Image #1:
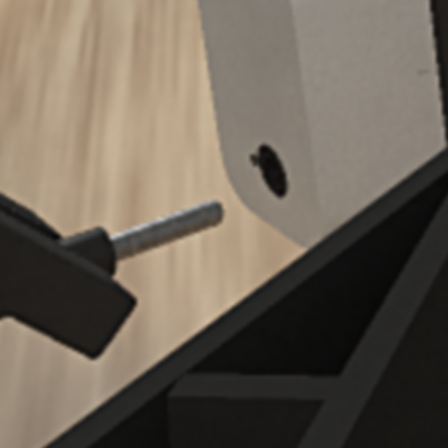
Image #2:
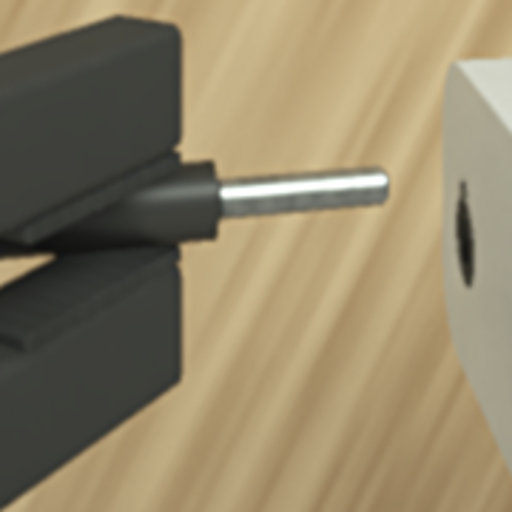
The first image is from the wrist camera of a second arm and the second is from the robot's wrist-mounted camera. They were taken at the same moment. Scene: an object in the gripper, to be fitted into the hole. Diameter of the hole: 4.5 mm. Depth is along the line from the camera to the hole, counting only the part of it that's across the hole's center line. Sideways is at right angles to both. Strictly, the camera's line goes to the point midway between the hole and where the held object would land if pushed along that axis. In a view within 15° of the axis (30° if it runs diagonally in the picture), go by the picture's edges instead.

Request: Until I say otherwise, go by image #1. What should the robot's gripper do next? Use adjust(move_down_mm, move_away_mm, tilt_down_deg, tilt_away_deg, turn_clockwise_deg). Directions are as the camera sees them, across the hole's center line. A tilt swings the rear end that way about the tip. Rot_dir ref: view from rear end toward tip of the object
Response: adjust(-2.0, -6.3, 5, 3, 0)
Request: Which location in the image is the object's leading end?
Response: (219, 210)
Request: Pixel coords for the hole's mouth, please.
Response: (272, 170)
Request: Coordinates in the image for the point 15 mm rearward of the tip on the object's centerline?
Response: (124, 245)
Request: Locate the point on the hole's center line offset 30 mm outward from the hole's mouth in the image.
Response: (83, 259)
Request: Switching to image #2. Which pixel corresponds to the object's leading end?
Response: (386, 185)
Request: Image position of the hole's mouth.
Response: (465, 241)
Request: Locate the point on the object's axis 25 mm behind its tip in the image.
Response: (144, 205)
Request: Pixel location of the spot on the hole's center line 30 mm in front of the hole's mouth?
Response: (165, 260)
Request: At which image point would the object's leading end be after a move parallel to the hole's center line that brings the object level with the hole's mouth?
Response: (454, 181)
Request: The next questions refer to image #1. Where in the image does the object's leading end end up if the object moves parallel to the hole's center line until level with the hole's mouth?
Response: (262, 190)
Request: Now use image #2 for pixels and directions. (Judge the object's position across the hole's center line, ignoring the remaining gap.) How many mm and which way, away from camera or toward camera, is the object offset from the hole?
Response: 3 mm away from the camera.
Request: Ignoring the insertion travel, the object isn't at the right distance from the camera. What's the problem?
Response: It's too far from the camera.
